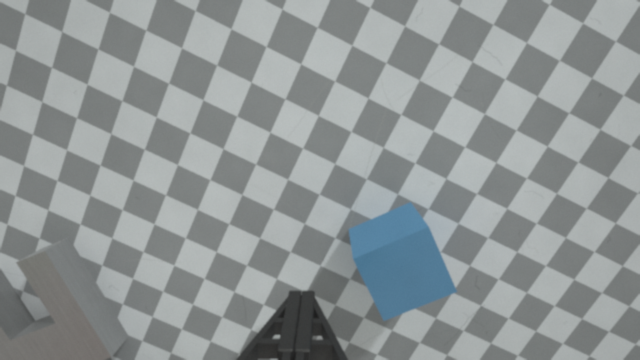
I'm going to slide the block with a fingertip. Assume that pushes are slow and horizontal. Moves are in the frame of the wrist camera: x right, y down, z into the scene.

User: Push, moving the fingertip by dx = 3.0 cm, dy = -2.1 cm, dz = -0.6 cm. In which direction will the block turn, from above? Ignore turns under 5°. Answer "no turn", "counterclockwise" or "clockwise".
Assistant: clockwise

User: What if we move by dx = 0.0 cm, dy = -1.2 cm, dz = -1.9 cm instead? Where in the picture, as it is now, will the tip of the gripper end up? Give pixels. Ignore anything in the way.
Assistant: [299, 282]
